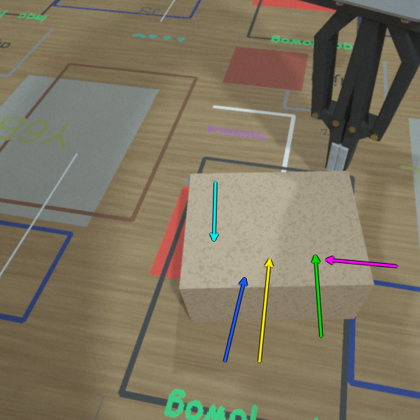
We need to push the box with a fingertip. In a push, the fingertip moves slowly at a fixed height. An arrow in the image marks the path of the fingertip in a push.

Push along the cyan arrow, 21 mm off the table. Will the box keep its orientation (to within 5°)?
No.
